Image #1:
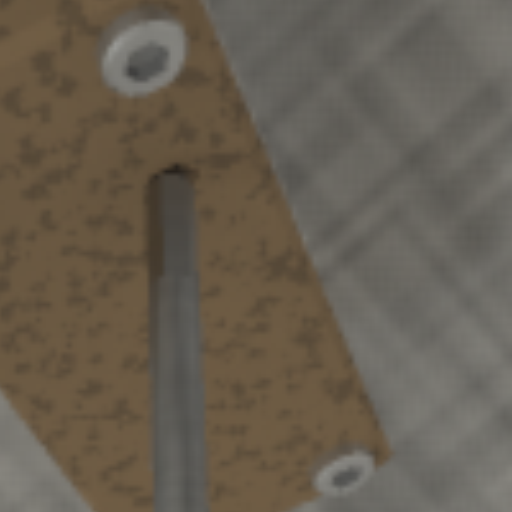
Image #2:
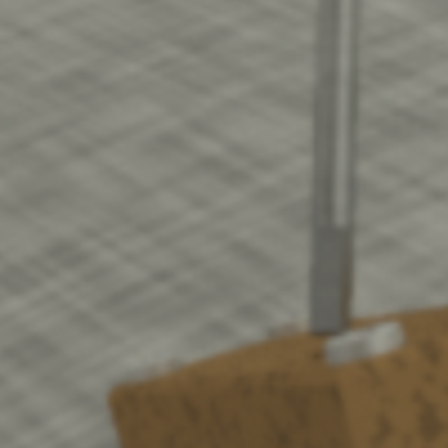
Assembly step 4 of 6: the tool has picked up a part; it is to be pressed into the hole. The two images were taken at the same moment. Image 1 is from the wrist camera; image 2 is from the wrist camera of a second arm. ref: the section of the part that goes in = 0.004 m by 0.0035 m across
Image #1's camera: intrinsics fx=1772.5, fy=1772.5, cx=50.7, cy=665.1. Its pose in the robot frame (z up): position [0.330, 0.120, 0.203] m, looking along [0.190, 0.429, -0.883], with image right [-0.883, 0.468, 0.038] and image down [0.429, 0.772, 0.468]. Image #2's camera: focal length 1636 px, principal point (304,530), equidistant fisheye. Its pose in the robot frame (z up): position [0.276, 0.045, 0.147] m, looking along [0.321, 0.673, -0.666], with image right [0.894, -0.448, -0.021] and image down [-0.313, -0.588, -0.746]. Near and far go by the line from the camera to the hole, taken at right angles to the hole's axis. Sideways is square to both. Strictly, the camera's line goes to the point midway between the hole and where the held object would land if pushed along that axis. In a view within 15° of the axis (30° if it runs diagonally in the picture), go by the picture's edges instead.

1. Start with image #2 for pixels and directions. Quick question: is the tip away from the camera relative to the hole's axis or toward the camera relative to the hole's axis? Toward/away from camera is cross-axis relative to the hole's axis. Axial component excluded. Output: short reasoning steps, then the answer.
Image #2: tip at (330,335), hole at (325,353)
Image #1: tip at (169,187), hole at (172,187)
Let g be the gap along the axis, d the offset away from image #2's camera, and s the offset to the right in image #2
s ≈ 0.8 mm
In image #2 it looks 1.5 mm out along the axis: 1.0 g + 0.07 d = 1.5
In image #1 it looks -0.1 mm out along the axis: 0.75 g + 0.62 d - 0.23 s = -0.1
Solving: g = 1.6 mm, d = -1.8 mm
Final answer: Toward

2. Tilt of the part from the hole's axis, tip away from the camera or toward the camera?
Toward

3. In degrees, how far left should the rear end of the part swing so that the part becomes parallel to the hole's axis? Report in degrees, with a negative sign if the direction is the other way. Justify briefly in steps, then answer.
Tip at (330,335)
20 mm back along its center line: (335,122)
If it were straight, that would be at (271,127)
The difference has a component of 64.1 px right
At about 10.83 px/mm, that's 64.1 / 10.83 = 5.9 mm
Its rear end leans asin(5.9 / 20) = 17° that way, so its tip points left
Final answer: +17
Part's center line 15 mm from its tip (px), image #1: (175,344)
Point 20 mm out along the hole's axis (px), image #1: (259,370)
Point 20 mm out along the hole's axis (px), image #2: (267,147)
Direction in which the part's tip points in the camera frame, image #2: [-0.03, 1.00, 0.07]
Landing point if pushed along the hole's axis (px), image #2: (334,352)
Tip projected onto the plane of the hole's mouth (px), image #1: (163,173)
